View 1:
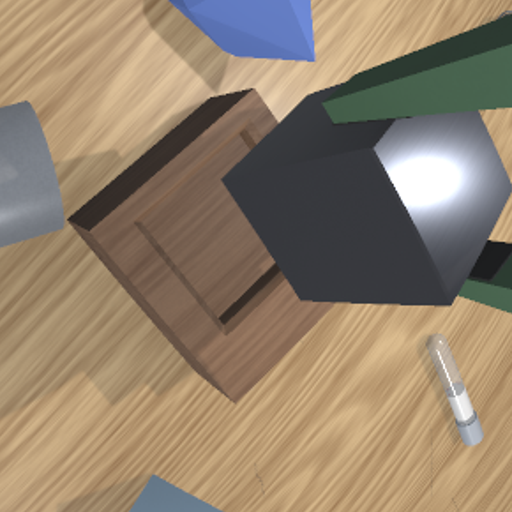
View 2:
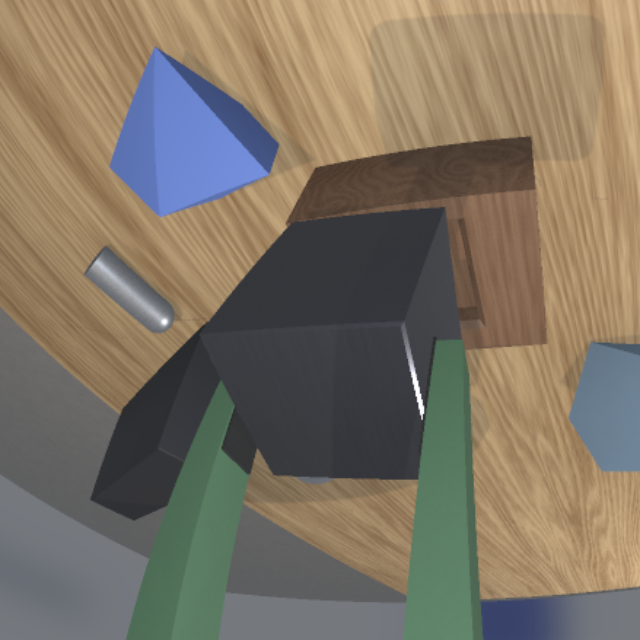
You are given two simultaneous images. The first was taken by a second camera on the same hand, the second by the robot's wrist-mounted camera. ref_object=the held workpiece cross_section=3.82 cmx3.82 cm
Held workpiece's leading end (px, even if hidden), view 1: (304, 195)
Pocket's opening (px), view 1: (238, 228)
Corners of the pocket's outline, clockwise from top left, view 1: (143, 222), (248, 128), (321, 233), (227, 327)
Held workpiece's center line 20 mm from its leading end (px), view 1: (361, 186)
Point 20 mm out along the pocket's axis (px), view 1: (276, 237)
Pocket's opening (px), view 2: (403, 285)
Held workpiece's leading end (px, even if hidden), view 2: (379, 282)
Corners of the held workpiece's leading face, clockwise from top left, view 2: (295, 223), (443, 208), (460, 339), (330, 344)
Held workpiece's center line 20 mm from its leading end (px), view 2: (358, 328)
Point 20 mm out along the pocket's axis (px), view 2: (393, 337)
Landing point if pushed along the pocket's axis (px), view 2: (389, 245)
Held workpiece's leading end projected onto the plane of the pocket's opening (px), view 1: (275, 192)
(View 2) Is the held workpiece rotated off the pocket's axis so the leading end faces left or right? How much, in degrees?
Right, 6°
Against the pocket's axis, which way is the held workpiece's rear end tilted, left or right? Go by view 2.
Left
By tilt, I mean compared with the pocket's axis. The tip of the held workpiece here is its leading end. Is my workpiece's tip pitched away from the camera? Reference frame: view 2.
Yes.
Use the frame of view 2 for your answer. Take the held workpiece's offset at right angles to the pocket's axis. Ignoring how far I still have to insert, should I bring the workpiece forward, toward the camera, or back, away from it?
I should bring it back.
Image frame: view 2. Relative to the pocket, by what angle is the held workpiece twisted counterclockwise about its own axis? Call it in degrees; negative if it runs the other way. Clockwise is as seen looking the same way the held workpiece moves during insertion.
-3
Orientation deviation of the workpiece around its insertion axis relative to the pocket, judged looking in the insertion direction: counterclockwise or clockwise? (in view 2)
clockwise
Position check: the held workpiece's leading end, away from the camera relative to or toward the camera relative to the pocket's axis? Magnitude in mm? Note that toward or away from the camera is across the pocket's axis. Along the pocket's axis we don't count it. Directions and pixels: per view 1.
Away, 9.7 mm
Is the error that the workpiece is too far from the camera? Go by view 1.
Yes
